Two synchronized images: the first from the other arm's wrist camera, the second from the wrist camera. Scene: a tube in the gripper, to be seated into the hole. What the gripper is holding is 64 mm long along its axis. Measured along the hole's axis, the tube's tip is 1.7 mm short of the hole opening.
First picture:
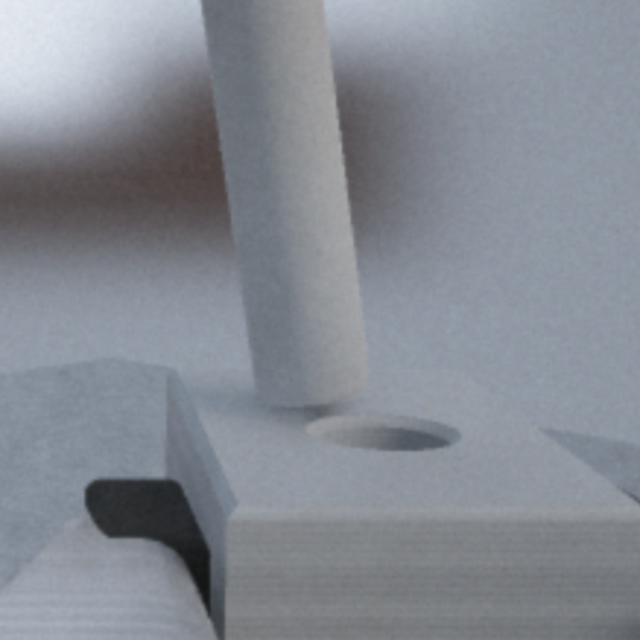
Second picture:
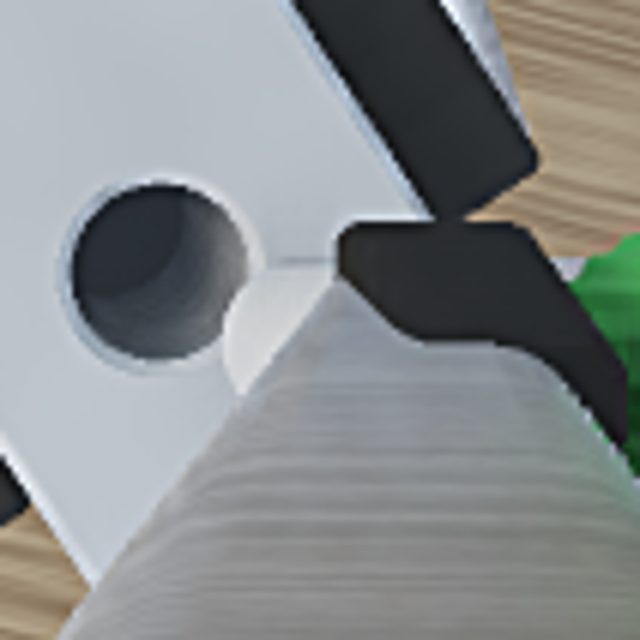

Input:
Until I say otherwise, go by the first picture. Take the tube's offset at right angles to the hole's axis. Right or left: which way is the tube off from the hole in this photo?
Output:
It's off to the left.

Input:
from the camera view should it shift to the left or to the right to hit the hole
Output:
to the right

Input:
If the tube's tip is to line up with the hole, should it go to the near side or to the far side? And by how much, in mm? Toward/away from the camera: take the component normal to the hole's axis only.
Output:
Near side, 6.2 mm

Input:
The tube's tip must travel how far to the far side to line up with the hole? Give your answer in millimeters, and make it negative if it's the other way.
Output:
-6.2

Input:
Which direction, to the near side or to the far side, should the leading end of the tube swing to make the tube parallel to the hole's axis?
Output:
Near side

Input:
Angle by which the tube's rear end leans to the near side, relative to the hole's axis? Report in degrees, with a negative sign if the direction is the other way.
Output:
4

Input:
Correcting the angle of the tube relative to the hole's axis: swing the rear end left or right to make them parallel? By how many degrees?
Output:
Right, 9 degrees

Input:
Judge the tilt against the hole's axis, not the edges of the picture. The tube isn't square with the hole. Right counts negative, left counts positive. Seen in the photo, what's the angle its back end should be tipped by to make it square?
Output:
-9°
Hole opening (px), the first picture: (383, 431)
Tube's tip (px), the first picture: (313, 391)
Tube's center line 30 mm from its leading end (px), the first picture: (264, 25)
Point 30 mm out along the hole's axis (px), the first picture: (399, 40)
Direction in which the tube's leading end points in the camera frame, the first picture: [0.16, 0.96, 0.21]
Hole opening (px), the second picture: (161, 274)
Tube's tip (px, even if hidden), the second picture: (298, 342)
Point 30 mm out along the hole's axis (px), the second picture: (244, 356)
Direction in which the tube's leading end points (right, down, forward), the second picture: [-0.20, 0.08, 0.98]
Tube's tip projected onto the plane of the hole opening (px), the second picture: (293, 337)
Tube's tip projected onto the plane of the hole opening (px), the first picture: (312, 410)
